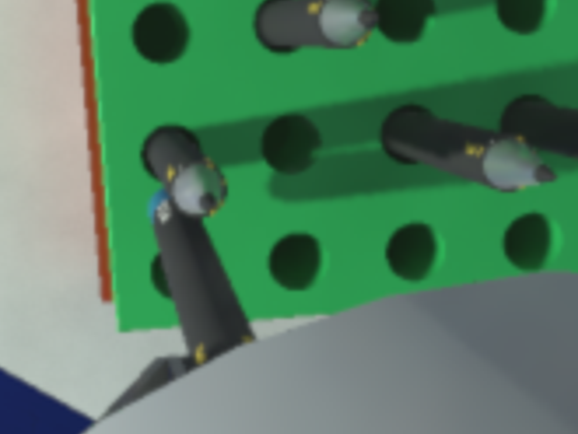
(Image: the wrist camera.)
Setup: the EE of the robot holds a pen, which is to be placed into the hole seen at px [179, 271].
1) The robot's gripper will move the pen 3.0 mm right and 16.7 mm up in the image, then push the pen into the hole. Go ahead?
No. That move goes the wrong way. Tilt the pen's back end 5° up in the image, pivoting on its leading end. Shift the pen 3.0 mm right and 16.7 mm down in the image. Then push it straight in.
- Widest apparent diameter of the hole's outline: 60 px
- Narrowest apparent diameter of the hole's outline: 59 px
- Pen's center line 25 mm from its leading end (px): (182, 238)
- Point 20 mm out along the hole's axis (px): (188, 291)

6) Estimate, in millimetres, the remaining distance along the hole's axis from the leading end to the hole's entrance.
Hard to tell from nearly end-on: probably 4 to 31 mm. A side view would settle it.
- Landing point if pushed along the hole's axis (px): (167, 200)
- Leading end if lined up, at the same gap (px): (184, 282)
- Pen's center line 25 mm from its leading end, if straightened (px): (181, 226)
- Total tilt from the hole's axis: 5°
